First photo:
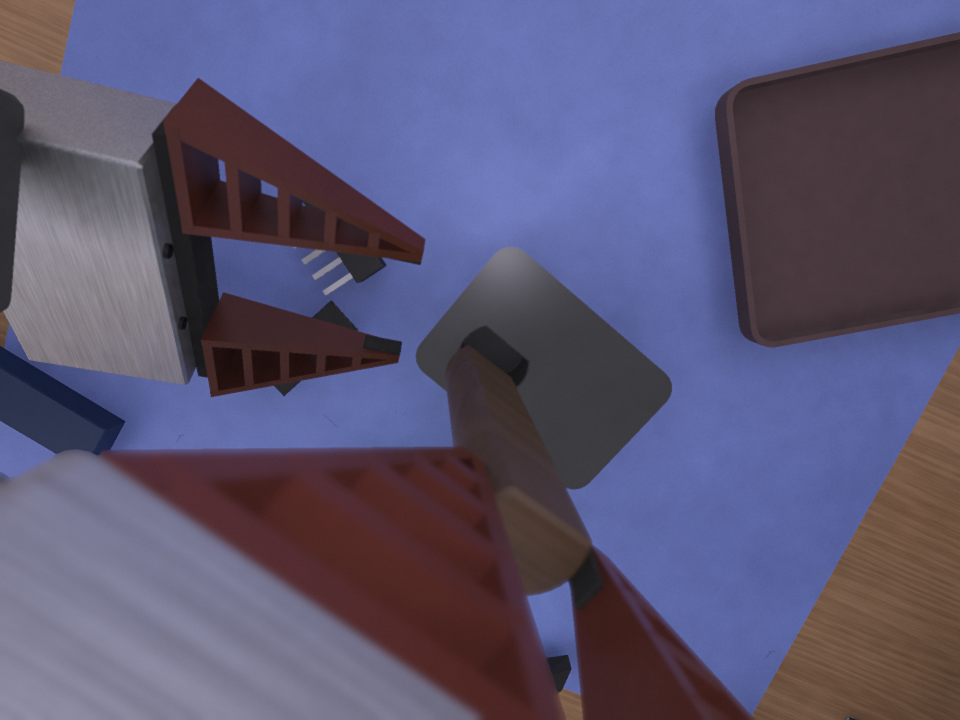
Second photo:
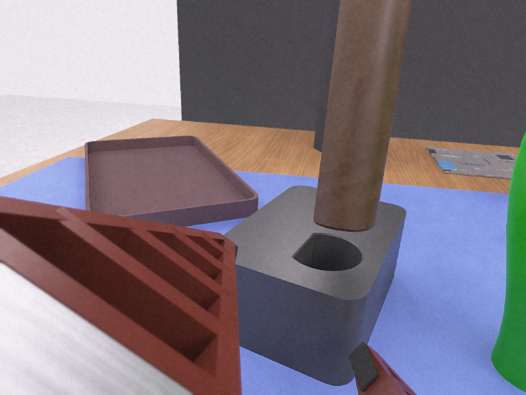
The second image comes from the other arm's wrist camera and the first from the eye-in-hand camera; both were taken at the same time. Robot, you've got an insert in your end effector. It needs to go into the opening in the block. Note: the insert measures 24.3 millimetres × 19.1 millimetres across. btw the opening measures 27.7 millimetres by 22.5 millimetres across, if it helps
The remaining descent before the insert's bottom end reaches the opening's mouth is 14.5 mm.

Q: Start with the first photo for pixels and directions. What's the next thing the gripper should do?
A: Tilt the insert's tail end 8 degrees to the left and 5 degrees toward the top of the picture, pivoting on its leading end. Shift the insert 5 mm to the right and 2 mm toward the top of the picture. Then slide it straight in.
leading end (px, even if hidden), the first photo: (478, 375)
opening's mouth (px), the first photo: (493, 361)
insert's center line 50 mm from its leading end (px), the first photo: (494, 427)
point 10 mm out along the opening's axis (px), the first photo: (492, 366)
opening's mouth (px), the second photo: (325, 250)
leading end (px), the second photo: (340, 221)
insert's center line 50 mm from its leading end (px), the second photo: (360, 75)
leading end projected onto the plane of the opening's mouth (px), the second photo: (335, 256)
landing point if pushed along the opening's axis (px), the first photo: (479, 366)
